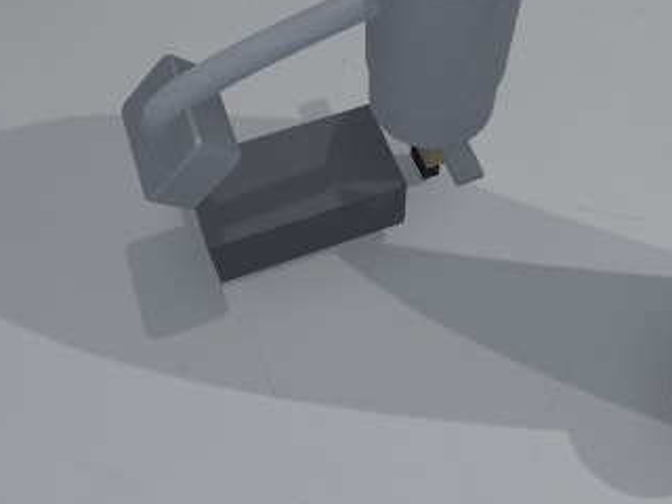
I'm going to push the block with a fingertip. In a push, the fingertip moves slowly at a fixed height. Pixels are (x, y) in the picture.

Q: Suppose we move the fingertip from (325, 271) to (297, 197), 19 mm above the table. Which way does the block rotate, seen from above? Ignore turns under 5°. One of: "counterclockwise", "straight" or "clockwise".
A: straight
